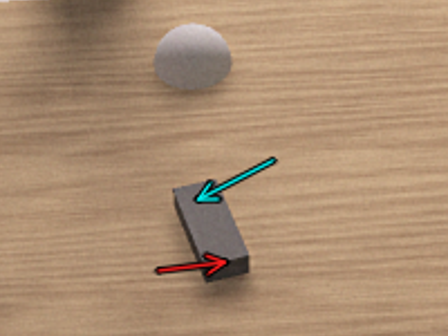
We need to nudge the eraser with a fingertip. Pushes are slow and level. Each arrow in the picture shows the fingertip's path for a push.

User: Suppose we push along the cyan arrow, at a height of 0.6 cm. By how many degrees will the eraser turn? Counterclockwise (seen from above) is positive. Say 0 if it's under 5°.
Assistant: 29
